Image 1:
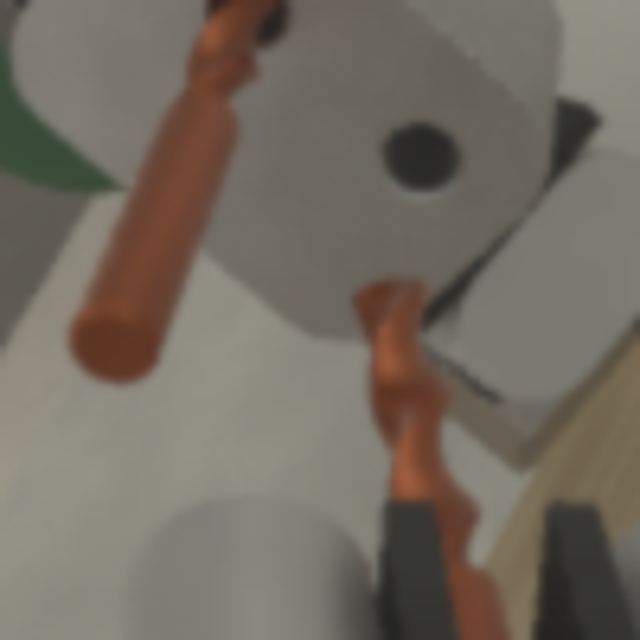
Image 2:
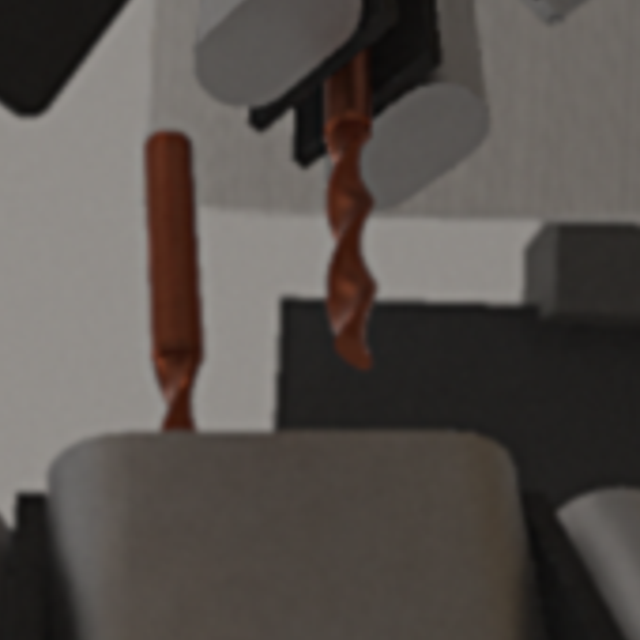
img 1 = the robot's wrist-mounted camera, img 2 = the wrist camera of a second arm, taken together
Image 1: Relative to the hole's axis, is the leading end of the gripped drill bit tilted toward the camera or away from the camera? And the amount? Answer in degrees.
Away, 3.8°

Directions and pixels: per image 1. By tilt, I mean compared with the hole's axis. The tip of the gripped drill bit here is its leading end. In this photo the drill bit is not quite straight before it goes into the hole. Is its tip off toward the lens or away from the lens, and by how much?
Away from the lens, 3.8°

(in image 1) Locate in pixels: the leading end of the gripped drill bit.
(392, 294)

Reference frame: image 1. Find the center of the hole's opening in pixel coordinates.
(420, 161)

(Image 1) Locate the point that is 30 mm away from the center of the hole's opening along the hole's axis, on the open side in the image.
(375, 374)

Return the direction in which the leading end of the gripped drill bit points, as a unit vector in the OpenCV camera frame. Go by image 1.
[-0.02, -0.50, 0.86]

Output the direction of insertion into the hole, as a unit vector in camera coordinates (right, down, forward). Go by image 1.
[0.18, -0.53, 0.83]

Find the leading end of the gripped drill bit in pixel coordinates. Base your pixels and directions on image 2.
(353, 352)

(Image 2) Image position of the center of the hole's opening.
(378, 537)

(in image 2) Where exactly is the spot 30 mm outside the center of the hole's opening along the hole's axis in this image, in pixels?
(342, 269)

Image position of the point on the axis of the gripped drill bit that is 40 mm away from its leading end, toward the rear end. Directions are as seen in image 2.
(348, 105)

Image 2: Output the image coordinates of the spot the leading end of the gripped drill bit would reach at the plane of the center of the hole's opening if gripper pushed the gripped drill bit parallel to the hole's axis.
(378, 537)

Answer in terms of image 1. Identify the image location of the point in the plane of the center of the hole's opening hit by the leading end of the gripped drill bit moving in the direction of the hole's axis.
(420, 160)

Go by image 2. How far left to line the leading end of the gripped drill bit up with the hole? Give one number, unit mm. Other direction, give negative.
-0.1

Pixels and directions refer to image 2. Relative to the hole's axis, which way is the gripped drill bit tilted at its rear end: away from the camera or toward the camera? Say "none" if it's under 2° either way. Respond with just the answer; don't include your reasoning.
Away

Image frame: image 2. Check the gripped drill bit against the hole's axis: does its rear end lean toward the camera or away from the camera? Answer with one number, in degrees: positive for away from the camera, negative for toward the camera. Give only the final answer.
10.3
